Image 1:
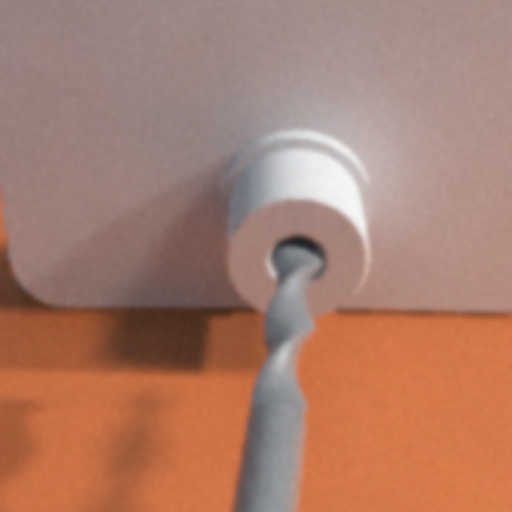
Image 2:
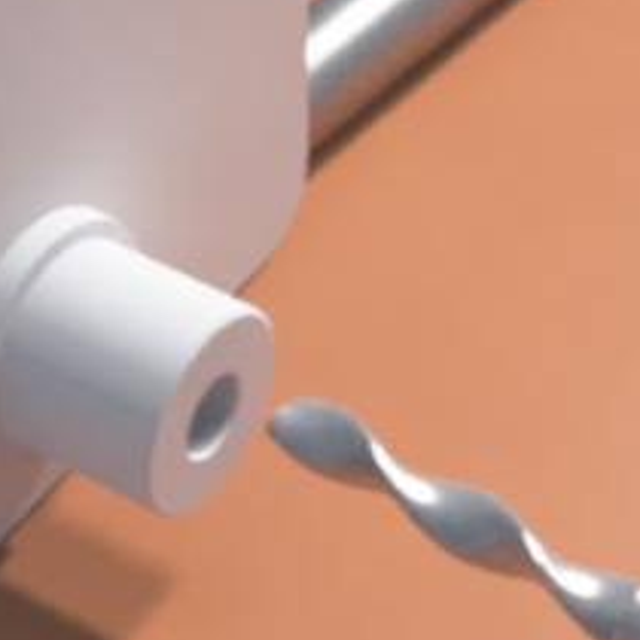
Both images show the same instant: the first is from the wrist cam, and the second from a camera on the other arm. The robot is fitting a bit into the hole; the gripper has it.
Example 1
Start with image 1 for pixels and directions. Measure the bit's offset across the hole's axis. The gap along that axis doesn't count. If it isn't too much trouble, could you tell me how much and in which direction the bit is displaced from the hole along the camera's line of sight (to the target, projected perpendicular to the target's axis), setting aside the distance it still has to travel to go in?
5.1 mm toward the camera
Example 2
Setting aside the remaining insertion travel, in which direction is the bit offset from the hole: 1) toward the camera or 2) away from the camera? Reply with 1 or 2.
1
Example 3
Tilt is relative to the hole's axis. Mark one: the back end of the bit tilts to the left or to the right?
left
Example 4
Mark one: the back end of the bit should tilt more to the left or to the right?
right
